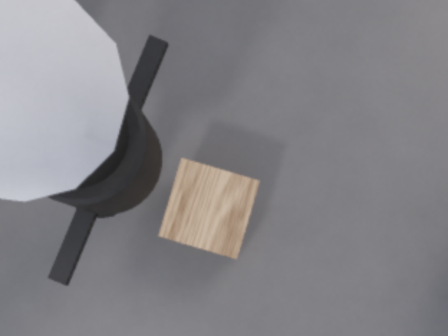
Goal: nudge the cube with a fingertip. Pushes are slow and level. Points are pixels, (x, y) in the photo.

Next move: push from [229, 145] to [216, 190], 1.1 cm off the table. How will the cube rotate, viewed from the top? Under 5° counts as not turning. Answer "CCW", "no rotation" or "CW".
no rotation
